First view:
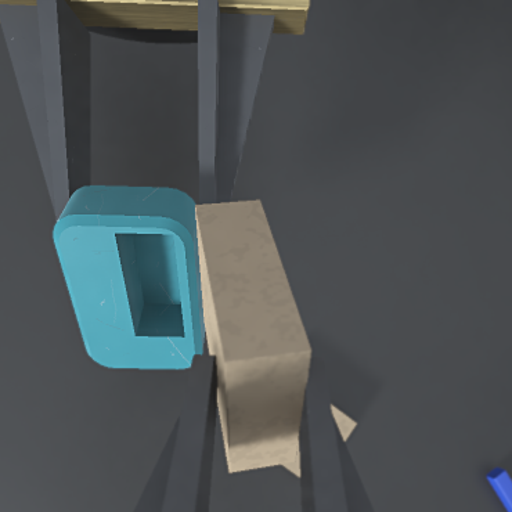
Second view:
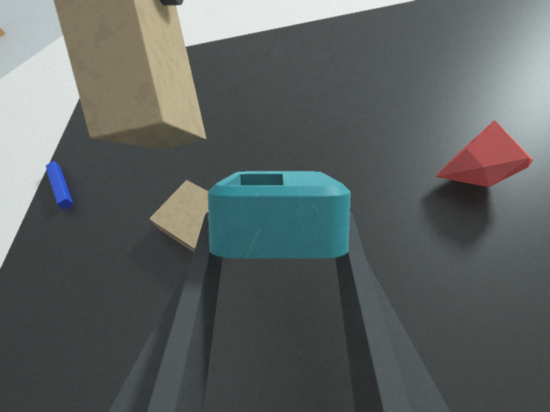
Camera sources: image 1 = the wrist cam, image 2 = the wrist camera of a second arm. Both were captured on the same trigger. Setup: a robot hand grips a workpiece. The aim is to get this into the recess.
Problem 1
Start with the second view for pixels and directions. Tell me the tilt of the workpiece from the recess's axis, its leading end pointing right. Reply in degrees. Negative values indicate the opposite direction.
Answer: 11

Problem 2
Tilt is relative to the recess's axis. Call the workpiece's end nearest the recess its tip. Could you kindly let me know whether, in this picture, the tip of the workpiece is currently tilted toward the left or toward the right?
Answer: The tip is tilted toward the right.

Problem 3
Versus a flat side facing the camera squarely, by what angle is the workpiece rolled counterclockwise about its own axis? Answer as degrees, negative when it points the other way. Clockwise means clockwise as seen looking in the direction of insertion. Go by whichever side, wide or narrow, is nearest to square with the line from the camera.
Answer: -19

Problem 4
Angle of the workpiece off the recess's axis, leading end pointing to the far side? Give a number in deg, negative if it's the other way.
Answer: -6

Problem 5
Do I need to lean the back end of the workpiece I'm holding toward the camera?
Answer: Yes.

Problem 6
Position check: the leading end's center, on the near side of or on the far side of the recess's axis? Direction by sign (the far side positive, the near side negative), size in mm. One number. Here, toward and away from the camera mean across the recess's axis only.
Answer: -11.4

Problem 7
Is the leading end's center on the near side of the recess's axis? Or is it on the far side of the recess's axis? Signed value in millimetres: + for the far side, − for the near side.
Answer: -11.4
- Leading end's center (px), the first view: (229, 265)
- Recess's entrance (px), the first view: (152, 289)
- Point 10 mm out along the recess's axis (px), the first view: (146, 315)
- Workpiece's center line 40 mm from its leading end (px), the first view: (263, 410)
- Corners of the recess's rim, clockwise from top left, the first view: (114, 232), (173, 234), (184, 337), (135, 336)
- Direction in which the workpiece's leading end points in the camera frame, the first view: [-0.21, -0.72, 0.66]
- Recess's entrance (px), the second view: (258, 178)
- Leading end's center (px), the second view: (161, 139)
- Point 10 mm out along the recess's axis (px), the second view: (257, 141)
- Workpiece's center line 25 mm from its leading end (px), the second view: (133, 23)
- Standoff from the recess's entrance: 10.3 mm
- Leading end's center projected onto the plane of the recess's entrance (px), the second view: (164, 184)
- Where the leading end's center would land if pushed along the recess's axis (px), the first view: (231, 240)

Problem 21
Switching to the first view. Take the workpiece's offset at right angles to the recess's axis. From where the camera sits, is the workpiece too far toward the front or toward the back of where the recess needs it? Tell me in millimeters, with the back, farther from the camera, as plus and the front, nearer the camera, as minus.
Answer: -19.7 mm

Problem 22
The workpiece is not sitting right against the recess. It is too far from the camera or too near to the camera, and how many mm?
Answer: Too near to the camera, by 19.7 mm.

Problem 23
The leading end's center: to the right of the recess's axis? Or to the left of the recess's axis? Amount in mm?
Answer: Right, 16.8 mm

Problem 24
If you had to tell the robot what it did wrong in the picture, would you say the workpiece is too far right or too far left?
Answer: I'd say it's too far right.
